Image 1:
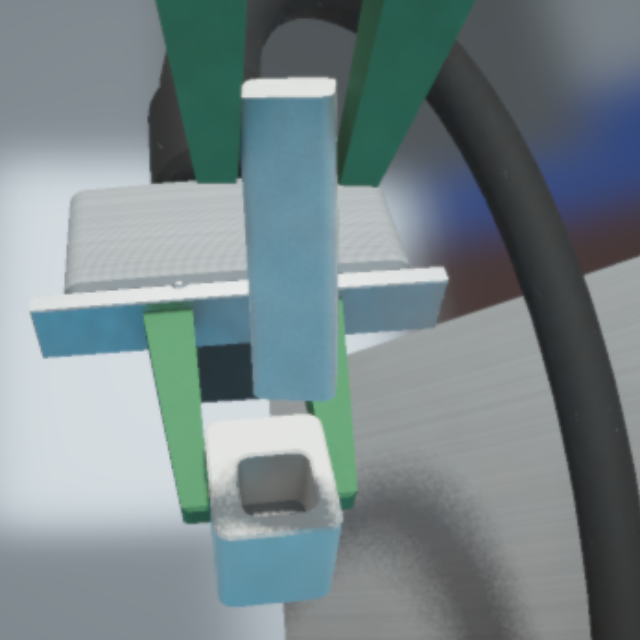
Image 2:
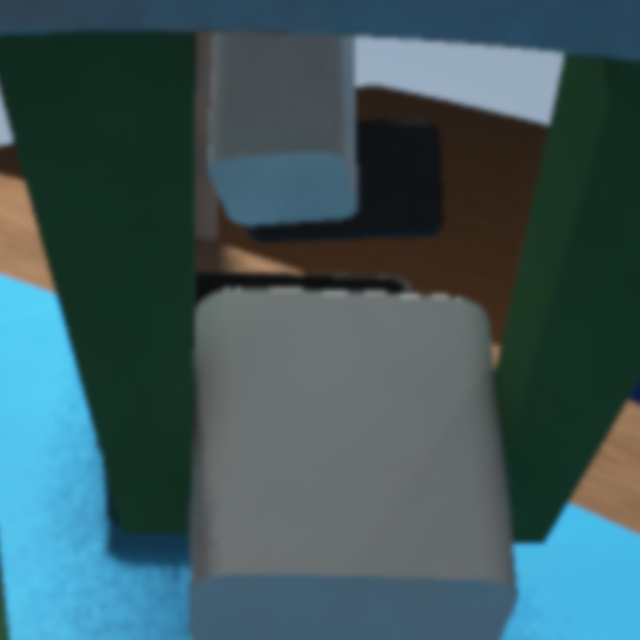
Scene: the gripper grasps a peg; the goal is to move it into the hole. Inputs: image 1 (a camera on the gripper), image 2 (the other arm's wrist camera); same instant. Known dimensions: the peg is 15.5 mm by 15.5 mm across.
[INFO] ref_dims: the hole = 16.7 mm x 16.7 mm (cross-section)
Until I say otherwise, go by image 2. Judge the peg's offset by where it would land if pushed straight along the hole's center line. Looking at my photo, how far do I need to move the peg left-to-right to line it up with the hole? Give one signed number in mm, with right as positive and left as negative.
+3.1 mm
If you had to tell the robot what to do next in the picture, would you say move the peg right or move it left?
I'd say move it right.
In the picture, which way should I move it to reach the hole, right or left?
right
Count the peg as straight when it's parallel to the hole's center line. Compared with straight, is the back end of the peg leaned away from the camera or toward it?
Toward the camera
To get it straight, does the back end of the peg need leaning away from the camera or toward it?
Away from the camera
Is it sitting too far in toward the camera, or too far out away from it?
Too far in toward the camera
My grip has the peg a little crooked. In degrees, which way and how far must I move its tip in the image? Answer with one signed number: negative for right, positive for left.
-2°
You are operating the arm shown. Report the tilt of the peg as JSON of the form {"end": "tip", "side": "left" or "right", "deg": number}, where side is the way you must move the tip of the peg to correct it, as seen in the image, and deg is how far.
{"end": "tip", "side": "right", "deg": 2}
